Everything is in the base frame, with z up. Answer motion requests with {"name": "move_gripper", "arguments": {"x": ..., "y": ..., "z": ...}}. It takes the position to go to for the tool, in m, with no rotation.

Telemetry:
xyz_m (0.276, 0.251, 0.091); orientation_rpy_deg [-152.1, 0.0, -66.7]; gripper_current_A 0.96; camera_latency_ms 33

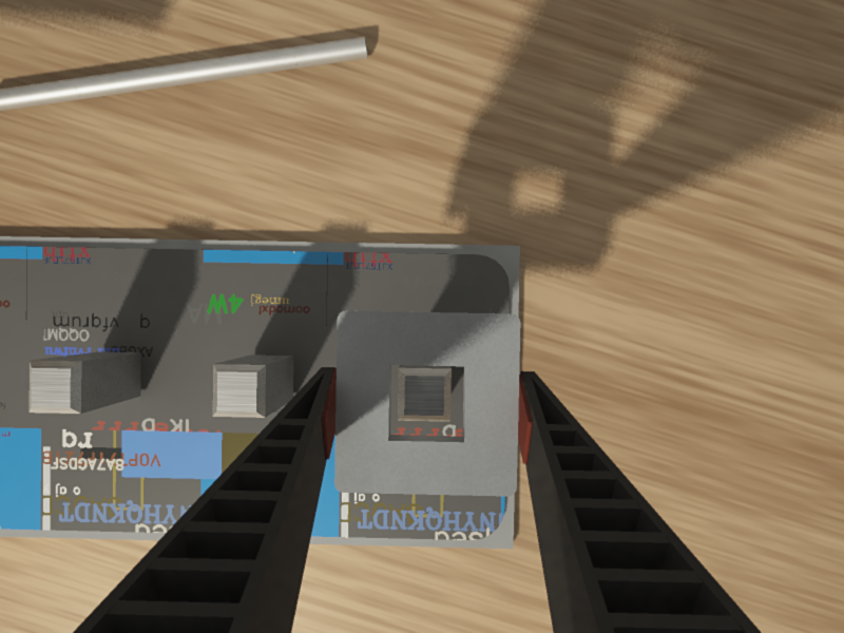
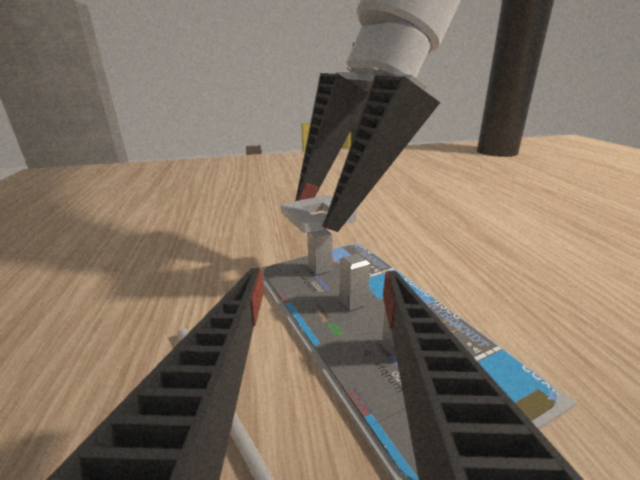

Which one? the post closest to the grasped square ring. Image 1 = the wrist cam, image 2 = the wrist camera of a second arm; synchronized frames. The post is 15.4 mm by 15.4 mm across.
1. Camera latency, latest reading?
33 ms
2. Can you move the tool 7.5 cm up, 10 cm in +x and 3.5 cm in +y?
{"name": "move_gripper", "arguments": {"x": 0.376, "y": 0.286, "z": 0.166}}
